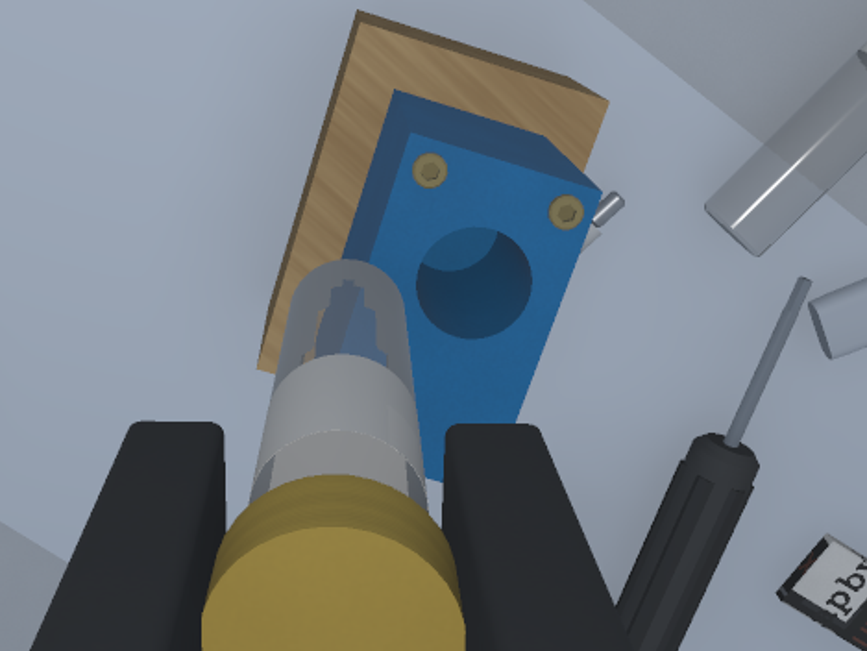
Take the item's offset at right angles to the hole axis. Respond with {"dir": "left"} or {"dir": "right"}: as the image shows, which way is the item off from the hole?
{"dir": "left"}
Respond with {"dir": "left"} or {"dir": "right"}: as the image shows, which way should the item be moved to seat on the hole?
{"dir": "right"}
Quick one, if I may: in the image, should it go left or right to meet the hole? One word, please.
right
